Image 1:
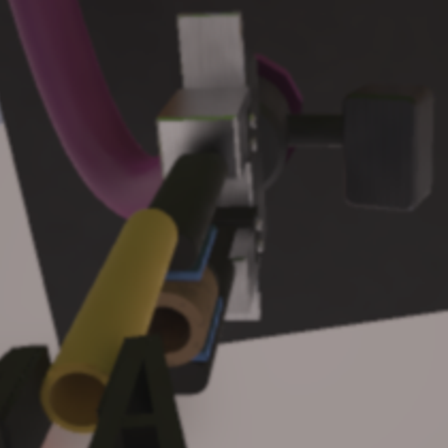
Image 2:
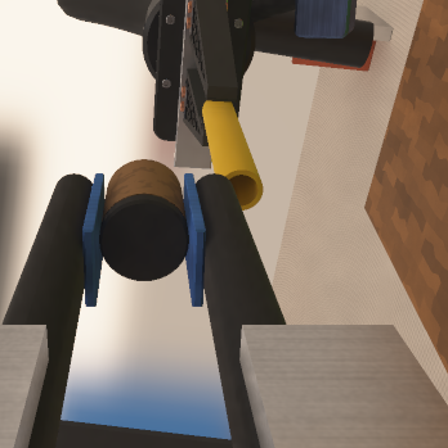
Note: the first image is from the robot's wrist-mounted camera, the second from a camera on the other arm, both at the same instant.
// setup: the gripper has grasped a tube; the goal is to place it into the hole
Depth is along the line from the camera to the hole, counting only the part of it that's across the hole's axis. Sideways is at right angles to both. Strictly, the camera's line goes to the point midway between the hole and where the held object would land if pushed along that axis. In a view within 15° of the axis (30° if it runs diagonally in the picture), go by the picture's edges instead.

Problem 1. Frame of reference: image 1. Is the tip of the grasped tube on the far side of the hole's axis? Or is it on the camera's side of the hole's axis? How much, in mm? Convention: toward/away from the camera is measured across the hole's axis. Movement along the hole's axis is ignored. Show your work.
Image 1: tip at (150, 234), hole at (165, 330)
Image 2: tip at (240, 190), hole at (144, 195)
Let g be the gap along the axis, d the offset away from image 1's camera, and s the offset to the right in image 1
s ≈ -11.9 mm
In image 1 it looks -19.1 mm out along the axis: 0.46 g + 0.88 d + 0.05 s = -19.1
In image 2 it looks 1.3 mm out along the axis: 0.35 g - 0.43 d + 0.83 s = 1.3
Solving: g = 3.7 mm, d = -23.0 mm
Answer: camera's side, 23.0 mm
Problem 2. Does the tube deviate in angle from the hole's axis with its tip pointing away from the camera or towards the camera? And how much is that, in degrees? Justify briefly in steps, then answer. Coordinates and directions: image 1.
If it were straight, the tube would be seen about 23° from end-on
It's seen about 20° from end-on
Its tail end leans 23 - 20 = 3° towards the camera, so its tip points away from the camera
Answer: away, 3 degrees
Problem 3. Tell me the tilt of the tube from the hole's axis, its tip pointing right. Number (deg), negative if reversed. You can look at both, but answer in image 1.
-2
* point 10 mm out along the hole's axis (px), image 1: (157, 349)
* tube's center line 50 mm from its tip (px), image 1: (112, 323)
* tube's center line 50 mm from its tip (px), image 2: (224, 133)
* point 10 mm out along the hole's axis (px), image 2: (144, 182)
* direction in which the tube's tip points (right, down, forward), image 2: [-0.03, 0.42, -0.91]
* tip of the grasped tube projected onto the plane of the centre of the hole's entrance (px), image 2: (242, 195)
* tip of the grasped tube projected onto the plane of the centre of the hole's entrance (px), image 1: (153, 228)
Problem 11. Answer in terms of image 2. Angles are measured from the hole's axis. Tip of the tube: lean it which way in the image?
Right
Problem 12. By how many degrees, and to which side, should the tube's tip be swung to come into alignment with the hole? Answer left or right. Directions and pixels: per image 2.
2 degrees, right
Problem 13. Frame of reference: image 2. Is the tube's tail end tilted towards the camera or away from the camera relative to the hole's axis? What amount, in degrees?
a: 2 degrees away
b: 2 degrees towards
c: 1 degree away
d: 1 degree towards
b
